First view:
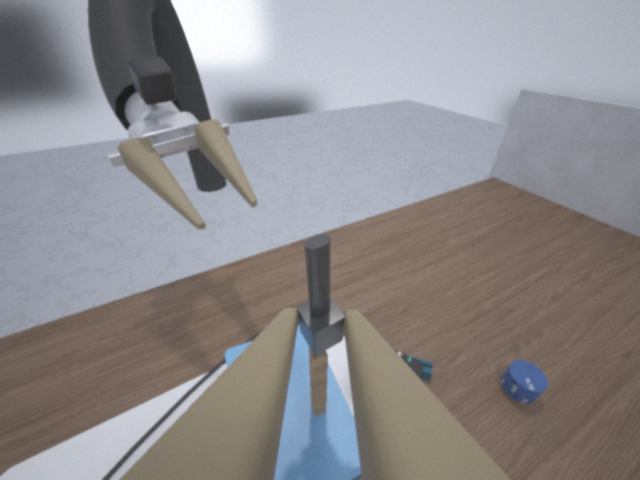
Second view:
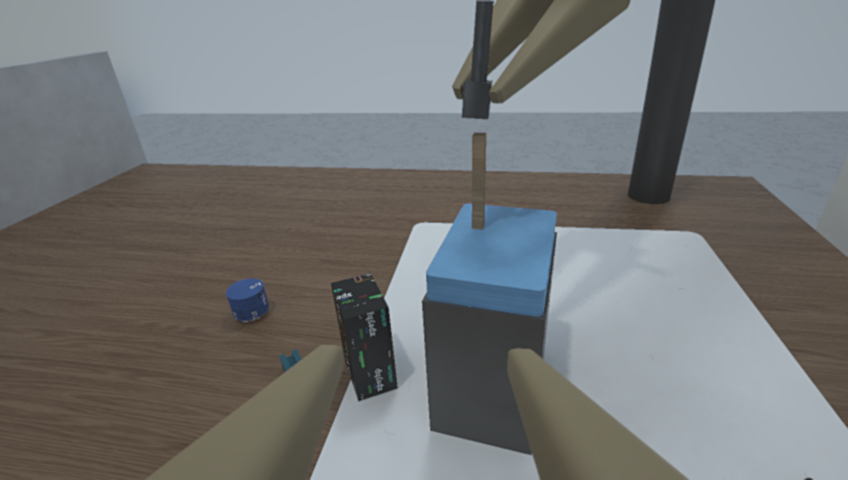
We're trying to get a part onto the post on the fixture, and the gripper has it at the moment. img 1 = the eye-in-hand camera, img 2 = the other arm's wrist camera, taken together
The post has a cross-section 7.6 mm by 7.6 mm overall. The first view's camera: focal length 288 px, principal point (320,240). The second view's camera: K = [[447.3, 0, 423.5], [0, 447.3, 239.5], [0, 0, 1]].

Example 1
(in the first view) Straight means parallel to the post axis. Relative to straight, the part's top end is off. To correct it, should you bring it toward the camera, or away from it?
away
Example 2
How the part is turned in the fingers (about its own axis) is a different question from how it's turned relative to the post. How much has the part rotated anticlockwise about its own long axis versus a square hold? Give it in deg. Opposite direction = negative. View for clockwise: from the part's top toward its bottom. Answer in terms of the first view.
31
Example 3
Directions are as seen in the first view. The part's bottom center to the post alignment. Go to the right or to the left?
Left
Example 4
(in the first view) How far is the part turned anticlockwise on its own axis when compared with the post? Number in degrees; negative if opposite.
7
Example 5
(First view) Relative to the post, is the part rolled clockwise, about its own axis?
No
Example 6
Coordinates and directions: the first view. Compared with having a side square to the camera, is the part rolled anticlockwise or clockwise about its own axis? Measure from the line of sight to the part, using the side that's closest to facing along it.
Anticlockwise
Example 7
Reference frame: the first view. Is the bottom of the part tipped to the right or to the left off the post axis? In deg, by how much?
Right, 1°
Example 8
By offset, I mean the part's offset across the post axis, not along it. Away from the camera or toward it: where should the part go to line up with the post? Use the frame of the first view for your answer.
Toward it
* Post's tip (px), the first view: (318,351)
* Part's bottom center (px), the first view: (321,335)
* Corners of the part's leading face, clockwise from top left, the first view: (299,329), (326,315), (344,340), (314,357)
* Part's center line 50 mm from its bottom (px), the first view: (318,265)
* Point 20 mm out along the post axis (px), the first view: (318,326)
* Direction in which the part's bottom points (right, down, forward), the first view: [0.02, 0.74, 0.67]
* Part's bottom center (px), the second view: (475,116)
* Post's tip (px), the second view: (479,134)
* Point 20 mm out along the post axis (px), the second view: (479,101)
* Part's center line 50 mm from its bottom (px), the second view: (483,25)
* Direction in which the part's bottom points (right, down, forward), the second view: [-0.03, 0.90, 0.44]
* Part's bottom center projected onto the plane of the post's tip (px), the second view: (475,134)
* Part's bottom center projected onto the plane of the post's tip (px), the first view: (321,348)
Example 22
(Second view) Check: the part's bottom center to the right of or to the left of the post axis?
Left
